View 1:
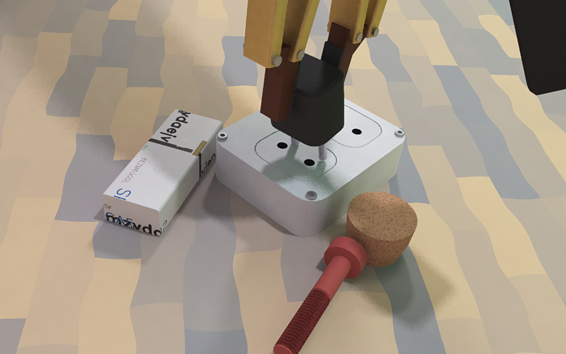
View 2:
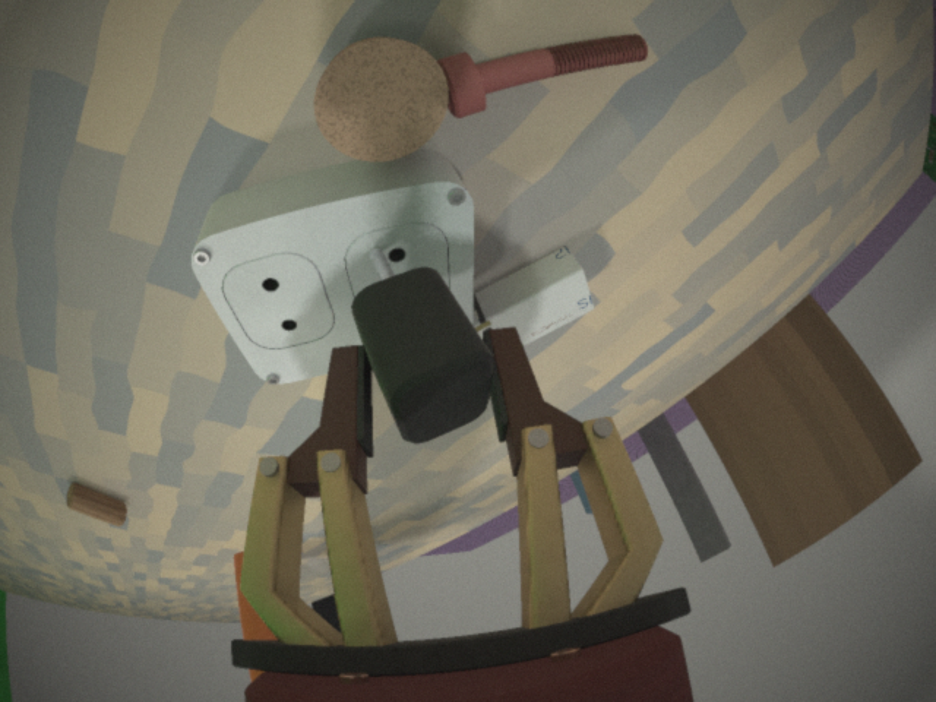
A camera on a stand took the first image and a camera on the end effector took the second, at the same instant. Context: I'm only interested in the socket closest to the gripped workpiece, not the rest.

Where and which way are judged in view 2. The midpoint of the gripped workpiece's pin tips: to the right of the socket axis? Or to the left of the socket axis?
left
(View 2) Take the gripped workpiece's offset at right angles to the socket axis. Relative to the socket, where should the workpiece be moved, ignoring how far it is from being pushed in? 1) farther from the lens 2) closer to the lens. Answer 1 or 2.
1
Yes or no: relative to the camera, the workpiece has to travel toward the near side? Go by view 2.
No
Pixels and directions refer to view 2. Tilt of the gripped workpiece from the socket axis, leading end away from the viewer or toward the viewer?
toward
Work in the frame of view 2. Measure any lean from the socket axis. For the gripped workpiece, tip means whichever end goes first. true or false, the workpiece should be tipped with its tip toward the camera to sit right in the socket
false
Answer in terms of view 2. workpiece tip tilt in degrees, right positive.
-10
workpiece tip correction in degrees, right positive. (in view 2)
10
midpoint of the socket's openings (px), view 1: (295, 153)
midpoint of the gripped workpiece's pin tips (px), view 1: (309, 150)
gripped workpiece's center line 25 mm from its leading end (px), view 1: (306, 114)
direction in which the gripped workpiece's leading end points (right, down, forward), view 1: [0.08, 0.69, 0.72]
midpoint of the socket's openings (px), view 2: (400, 277)
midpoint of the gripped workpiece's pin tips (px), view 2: (380, 275)
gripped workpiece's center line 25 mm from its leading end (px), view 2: (408, 332)
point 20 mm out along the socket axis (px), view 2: (412, 321)
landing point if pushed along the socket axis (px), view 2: (379, 273)
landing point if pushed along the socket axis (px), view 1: (308, 152)
